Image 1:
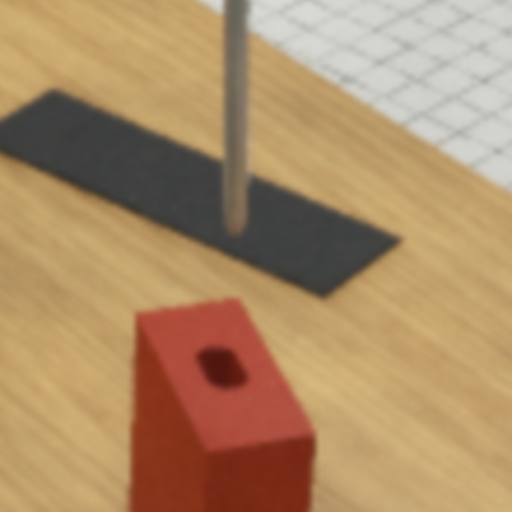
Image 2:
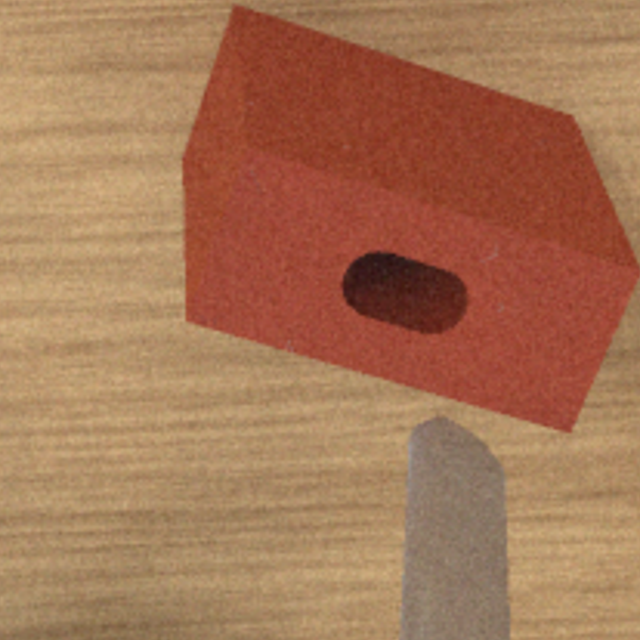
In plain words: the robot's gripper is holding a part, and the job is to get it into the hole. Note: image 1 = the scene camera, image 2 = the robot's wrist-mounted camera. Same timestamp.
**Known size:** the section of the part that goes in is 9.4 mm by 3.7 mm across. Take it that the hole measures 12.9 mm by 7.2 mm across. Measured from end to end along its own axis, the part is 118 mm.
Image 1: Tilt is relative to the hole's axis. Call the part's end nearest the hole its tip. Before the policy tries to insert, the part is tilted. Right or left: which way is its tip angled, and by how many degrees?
Right, 2.6 degrees
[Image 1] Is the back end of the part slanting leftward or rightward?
It slants leftward.
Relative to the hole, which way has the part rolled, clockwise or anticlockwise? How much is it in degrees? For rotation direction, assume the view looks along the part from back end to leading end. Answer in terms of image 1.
clockwise, 15.4°
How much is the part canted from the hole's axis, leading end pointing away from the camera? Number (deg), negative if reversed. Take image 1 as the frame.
-6.1
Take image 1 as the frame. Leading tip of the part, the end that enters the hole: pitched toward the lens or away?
Toward the lens
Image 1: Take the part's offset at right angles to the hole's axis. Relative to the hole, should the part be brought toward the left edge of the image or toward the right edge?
It should be brought toward the left edge.
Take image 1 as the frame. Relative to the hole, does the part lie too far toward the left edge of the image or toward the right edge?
It lies too far toward the right edge.
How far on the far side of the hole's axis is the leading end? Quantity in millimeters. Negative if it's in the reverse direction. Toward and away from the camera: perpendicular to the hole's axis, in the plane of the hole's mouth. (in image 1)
-1.9
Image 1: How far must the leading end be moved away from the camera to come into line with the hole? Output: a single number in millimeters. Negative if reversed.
1.9
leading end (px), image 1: (234, 227)
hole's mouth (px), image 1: (221, 367)
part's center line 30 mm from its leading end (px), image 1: (236, 55)
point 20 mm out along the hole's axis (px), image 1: (227, 269)
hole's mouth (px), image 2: (405, 293)
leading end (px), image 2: (457, 437)
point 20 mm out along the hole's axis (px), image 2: (425, 382)
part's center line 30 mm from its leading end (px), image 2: (456, 606)
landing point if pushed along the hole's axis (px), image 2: (424, 299)
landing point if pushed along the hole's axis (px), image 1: (225, 374)
